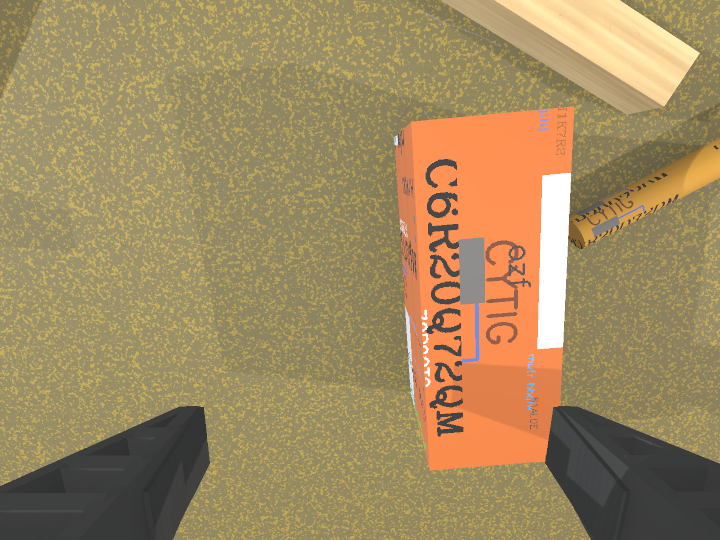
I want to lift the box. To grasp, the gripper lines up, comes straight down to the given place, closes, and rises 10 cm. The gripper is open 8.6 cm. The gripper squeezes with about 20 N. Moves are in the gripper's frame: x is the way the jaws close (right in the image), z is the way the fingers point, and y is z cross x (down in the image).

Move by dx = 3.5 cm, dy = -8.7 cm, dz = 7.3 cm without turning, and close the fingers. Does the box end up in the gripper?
Yes.
